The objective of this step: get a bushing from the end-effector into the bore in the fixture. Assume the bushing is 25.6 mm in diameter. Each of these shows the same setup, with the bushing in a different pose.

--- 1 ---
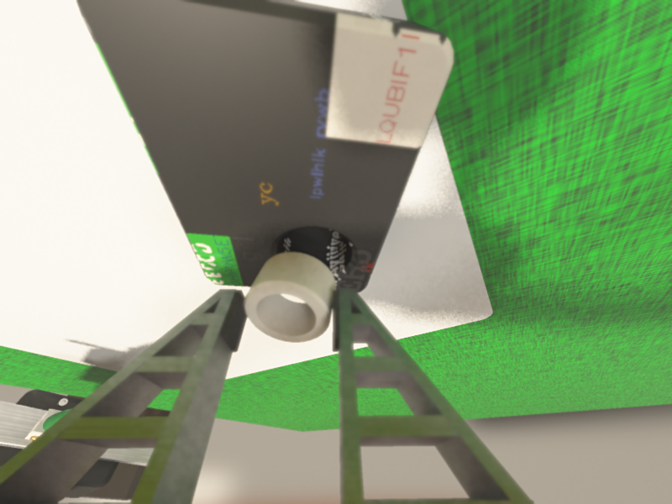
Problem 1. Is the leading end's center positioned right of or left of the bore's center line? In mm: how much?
left, 5 mm

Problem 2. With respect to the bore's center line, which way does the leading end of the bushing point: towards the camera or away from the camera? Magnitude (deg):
away, 13 deg

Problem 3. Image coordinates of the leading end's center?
x=298, y=283

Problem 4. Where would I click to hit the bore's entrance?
x=314, y=258

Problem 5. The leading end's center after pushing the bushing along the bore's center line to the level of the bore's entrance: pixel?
x=301, y=258

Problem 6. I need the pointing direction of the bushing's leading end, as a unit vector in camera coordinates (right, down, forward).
[0.11, -0.55, 0.83]

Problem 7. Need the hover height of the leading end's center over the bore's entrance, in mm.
11 mm

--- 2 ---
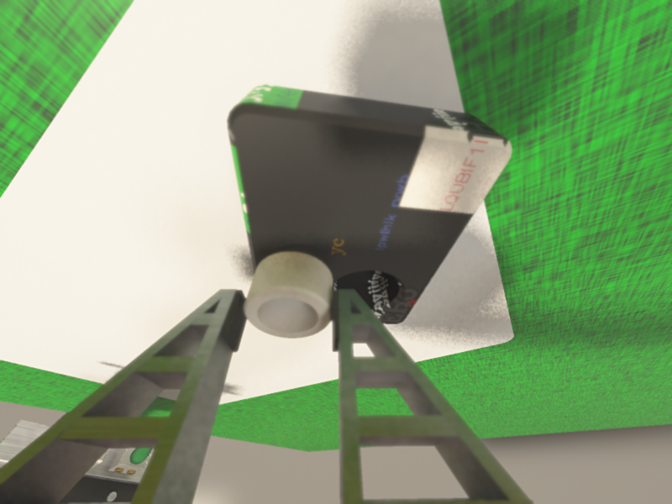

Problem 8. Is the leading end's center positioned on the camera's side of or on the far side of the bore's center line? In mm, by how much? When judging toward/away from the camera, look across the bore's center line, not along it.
camera's side, 19 mm

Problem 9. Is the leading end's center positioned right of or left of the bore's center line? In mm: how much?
left, 26 mm

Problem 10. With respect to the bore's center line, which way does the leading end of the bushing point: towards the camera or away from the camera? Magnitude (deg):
away, 4 deg

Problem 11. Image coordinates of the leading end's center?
x=294, y=280

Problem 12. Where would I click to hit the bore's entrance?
x=365, y=296

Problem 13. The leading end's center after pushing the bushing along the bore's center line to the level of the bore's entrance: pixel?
x=296, y=266

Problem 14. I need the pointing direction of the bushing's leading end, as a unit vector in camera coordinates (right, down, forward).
[-0.01, -0.65, 0.76]

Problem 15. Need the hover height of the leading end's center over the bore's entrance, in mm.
7 mm

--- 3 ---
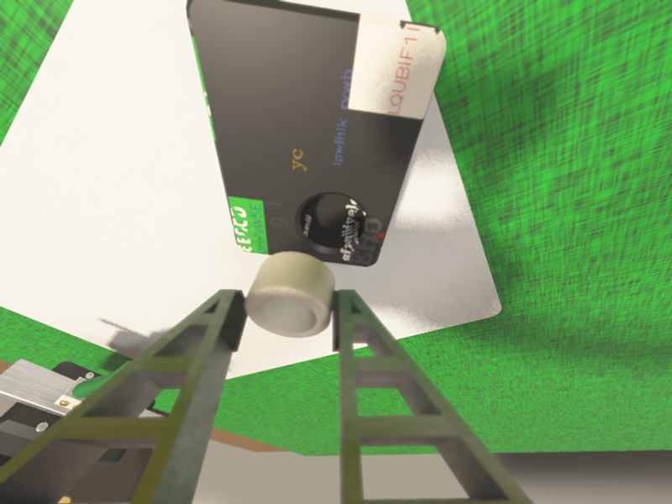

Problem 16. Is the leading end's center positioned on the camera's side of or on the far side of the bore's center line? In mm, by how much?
far side, 2 mm

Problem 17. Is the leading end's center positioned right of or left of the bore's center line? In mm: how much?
left, 9 mm

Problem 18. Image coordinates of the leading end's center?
x=297, y=280

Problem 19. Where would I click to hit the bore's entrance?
x=332, y=226

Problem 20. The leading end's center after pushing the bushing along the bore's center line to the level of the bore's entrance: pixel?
x=310, y=226

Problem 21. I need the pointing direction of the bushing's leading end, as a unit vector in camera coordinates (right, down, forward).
[0.10, -0.66, 0.74]

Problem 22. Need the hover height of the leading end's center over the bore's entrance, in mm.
30 mm

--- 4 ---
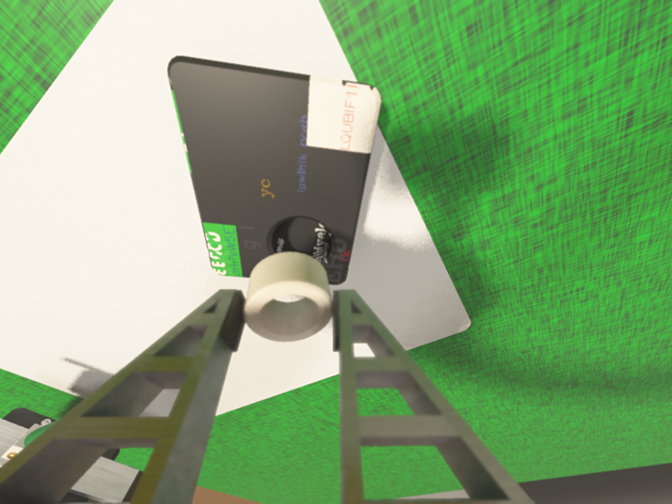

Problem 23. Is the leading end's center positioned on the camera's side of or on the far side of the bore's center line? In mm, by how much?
camera's side, 7 mm

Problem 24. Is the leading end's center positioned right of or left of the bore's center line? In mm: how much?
left, 2 mm

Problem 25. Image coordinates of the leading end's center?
x=289, y=283

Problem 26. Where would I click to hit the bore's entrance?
x=301, y=247

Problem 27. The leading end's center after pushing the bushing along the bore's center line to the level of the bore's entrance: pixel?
x=300, y=234

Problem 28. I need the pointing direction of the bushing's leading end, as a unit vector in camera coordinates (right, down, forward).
[-0.17, -0.57, 0.81]

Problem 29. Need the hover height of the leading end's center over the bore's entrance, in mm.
32 mm

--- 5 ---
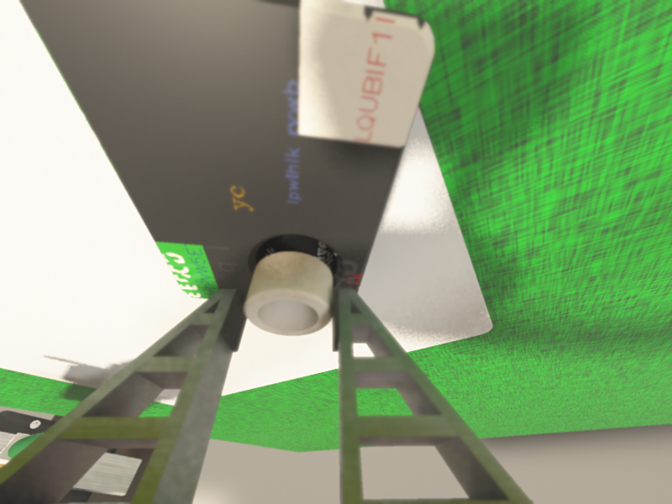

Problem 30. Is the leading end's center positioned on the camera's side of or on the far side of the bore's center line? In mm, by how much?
far side, 1 mm

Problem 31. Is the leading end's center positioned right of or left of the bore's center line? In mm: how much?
0 mm

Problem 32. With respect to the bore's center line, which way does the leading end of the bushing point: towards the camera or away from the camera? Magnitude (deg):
0 deg

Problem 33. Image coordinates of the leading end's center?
x=294, y=279

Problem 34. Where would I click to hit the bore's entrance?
x=296, y=269

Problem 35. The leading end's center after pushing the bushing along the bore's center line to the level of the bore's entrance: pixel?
x=295, y=270

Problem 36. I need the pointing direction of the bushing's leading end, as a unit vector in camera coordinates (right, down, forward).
[-0.01, -0.70, 0.71]

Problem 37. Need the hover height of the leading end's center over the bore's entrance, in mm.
4 mm

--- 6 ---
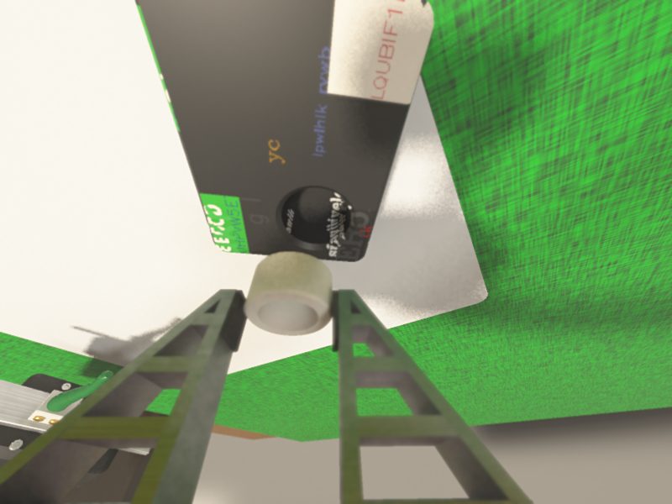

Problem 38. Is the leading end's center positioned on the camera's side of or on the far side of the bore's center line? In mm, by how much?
far side, 5 mm

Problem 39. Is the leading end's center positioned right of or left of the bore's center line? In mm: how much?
left, 6 mm

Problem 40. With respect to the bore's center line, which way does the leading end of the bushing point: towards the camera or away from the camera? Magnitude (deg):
0 deg

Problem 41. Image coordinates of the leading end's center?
x=294, y=278

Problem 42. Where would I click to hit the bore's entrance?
x=316, y=221

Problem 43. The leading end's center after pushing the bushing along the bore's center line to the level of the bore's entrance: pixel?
x=301, y=229

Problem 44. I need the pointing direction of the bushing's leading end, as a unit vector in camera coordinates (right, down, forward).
[-0.01, -0.71, 0.71]

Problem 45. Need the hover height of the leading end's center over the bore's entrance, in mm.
26 mm

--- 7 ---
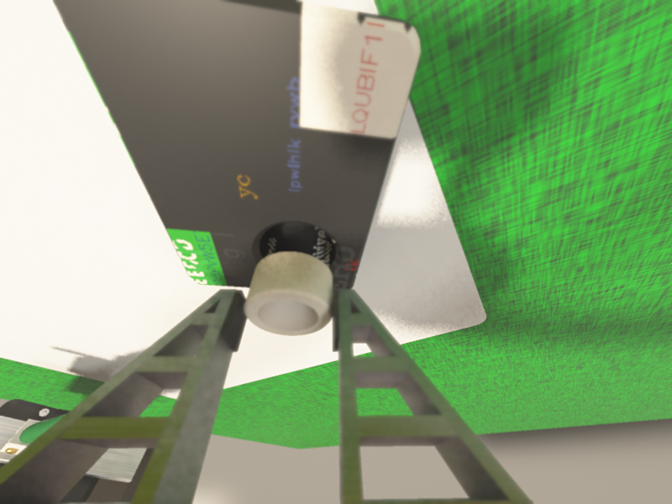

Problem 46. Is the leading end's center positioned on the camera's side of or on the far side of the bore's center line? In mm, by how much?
0 mm

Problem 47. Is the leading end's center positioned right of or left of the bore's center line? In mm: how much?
0 mm

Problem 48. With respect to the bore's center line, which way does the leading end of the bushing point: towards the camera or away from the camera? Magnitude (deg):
0 deg

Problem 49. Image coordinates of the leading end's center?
x=294, y=278

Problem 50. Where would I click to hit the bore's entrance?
x=297, y=256

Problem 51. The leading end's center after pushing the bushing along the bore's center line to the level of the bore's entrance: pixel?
x=297, y=256

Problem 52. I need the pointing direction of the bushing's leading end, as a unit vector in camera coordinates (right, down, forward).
[-0.01, -0.71, 0.71]

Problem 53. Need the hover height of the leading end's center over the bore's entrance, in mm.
11 mm

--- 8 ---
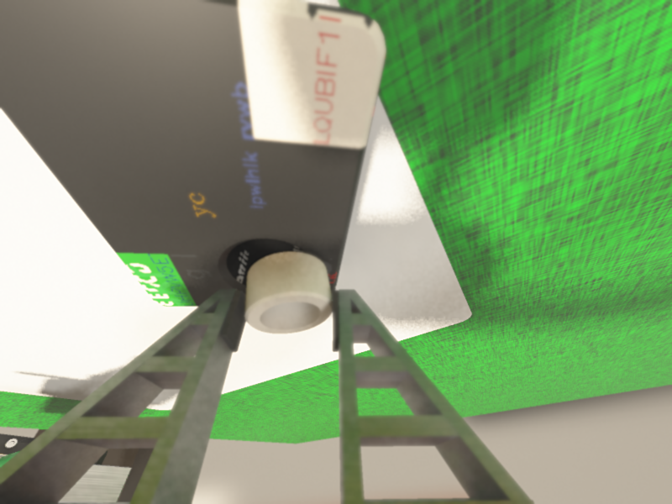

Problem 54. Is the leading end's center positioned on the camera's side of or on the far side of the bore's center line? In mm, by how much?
camera's side, 2 mm

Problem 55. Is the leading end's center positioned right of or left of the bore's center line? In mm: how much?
right, 6 mm

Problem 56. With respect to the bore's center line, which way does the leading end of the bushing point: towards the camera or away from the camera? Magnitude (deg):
towards, 2 deg

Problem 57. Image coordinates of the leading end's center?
x=288, y=277

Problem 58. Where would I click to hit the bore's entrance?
x=269, y=272

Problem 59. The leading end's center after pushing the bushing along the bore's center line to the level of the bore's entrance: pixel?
x=288, y=271

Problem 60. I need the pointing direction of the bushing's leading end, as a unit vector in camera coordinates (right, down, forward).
[-0.18, -0.75, 0.63]

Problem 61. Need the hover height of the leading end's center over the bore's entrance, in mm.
2 mm
